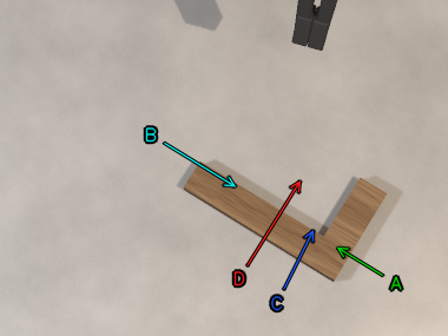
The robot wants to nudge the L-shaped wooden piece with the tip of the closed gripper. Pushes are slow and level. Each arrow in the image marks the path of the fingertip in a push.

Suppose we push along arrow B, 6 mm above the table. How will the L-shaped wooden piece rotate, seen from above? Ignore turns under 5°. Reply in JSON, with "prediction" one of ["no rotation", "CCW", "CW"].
{"prediction": "no rotation"}
